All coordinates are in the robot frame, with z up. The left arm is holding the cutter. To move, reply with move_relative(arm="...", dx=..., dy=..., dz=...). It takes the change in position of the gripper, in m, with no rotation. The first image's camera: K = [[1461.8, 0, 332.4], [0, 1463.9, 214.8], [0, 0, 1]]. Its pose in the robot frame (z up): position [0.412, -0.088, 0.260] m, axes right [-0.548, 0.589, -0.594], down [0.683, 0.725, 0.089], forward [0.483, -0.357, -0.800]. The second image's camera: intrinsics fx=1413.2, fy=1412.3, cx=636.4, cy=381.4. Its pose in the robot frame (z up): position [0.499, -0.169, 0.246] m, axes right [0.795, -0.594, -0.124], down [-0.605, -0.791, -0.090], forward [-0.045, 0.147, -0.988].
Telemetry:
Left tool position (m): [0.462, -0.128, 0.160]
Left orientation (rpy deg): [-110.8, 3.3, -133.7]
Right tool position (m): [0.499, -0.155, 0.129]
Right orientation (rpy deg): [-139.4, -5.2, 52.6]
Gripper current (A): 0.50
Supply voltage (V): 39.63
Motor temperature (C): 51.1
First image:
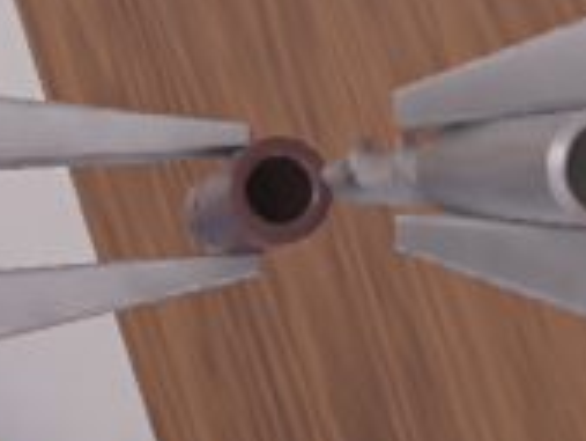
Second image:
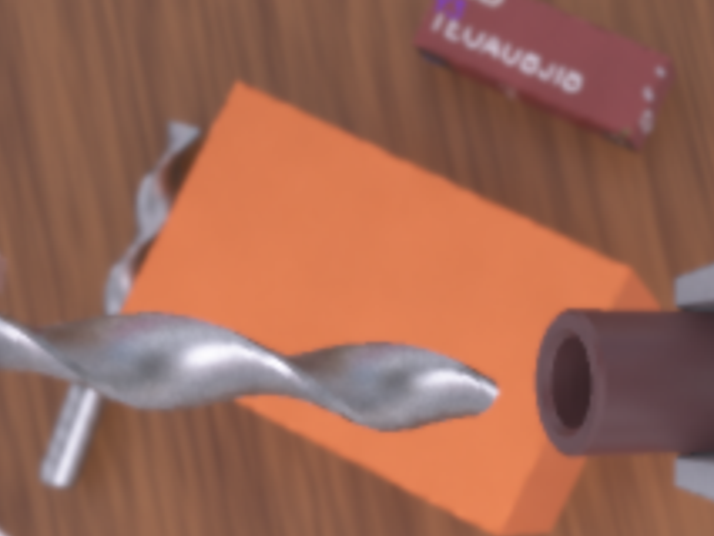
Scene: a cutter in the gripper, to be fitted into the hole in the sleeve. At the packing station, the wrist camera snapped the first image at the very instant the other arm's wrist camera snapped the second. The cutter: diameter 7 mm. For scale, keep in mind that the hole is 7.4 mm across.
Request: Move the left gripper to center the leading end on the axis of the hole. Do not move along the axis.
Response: move_relative(arm="left", dx=0.004, dy=-0.002, dz=0.005)
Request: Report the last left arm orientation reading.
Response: [-110.8, 3.3, -133.7]
